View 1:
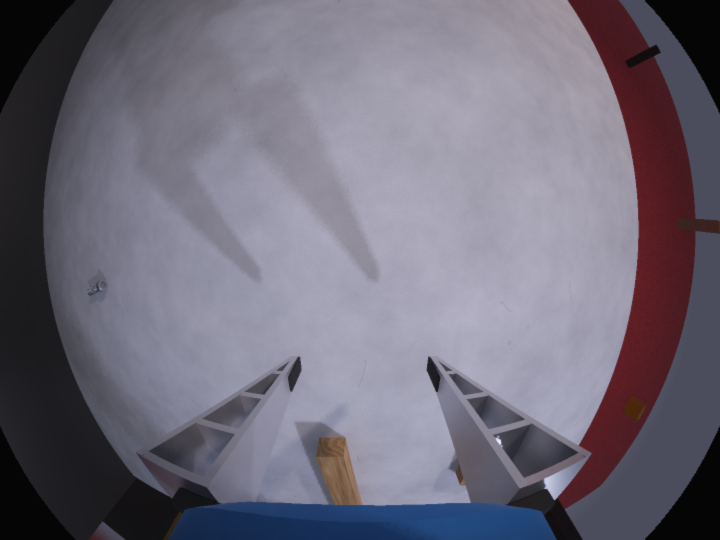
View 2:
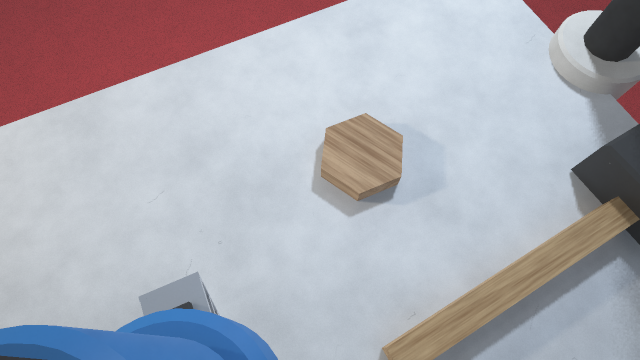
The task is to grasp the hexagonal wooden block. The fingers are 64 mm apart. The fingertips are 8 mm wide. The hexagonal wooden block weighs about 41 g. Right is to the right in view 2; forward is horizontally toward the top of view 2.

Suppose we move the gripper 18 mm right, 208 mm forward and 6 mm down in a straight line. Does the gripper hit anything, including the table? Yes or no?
No
